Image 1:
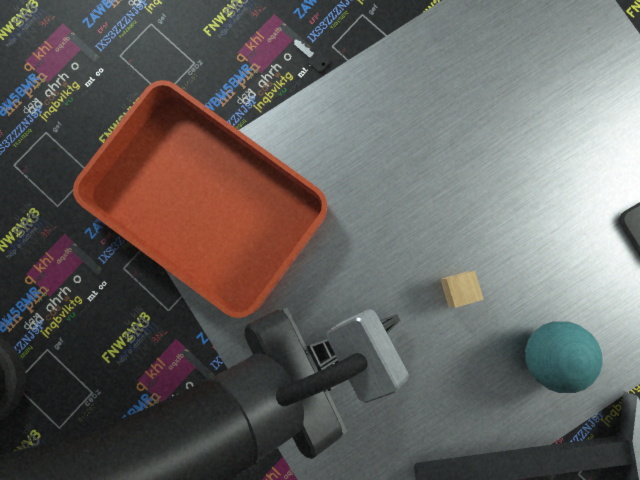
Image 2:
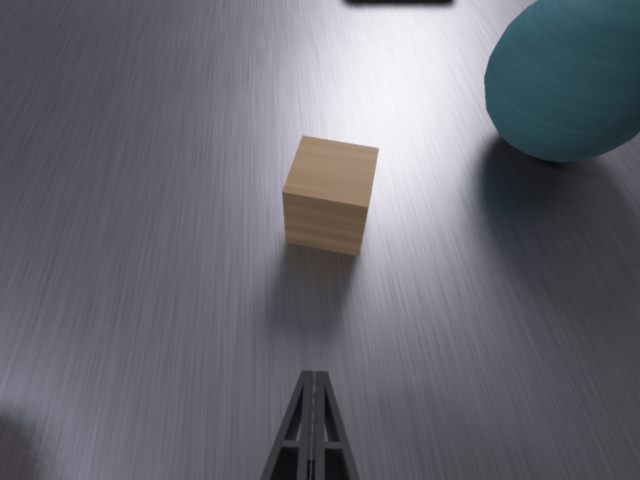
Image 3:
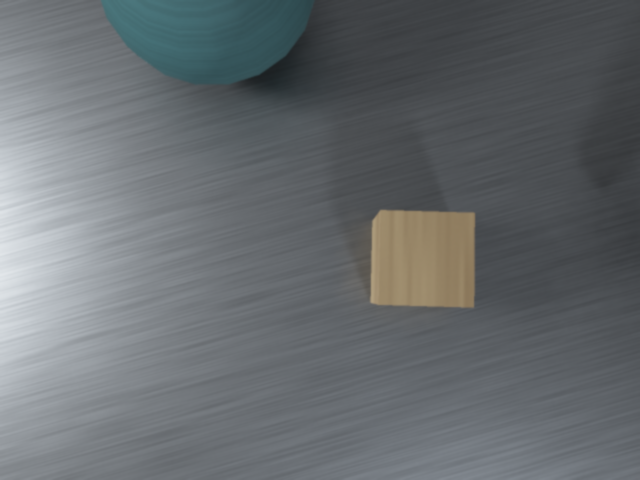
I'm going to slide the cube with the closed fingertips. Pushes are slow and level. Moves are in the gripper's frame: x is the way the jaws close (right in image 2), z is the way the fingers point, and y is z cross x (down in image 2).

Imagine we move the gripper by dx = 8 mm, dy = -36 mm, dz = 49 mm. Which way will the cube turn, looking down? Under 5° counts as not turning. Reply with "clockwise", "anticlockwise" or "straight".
anticlockwise

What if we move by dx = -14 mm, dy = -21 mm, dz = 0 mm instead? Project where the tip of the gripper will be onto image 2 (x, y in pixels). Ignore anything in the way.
(261, 313)

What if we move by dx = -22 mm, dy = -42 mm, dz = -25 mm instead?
(196, 271)
